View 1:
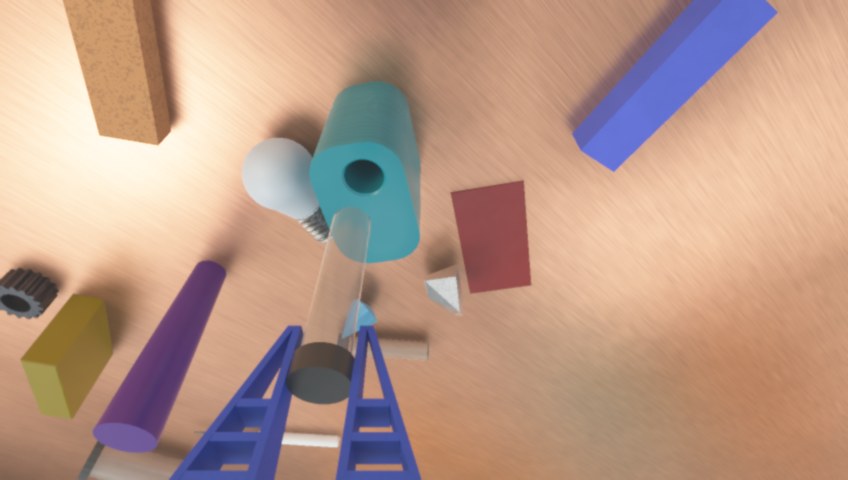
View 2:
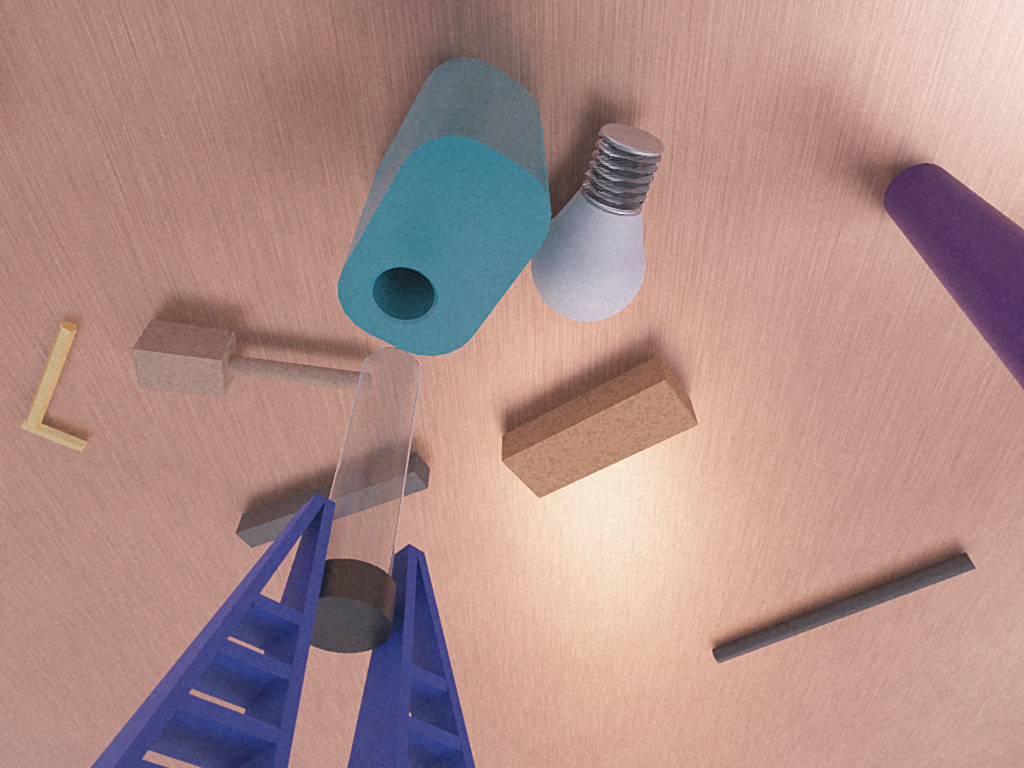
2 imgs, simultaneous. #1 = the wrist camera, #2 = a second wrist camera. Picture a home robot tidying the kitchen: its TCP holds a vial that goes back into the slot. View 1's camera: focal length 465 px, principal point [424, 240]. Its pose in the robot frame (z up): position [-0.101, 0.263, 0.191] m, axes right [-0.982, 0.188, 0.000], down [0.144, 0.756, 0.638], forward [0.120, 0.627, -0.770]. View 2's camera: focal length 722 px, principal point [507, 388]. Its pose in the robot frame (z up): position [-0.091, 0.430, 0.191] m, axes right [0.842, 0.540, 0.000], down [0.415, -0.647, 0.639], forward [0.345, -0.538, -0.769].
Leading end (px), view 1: [352, 220]
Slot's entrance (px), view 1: [364, 178]
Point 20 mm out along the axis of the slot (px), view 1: [357, 212]
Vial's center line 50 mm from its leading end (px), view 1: [325, 357]
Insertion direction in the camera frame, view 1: [0.00, -0.64, 0.77]
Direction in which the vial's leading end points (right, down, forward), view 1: [0.00, -0.64, 0.77]
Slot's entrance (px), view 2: [403, 296]
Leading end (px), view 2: [392, 368]
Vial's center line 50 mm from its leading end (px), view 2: [350, 581]
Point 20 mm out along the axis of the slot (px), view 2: [392, 349]
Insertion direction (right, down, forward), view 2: [0.00, -0.64, 0.77]
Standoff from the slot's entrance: 24.9 mm
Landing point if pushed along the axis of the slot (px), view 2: [406, 299]
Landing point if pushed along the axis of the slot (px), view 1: [360, 177]
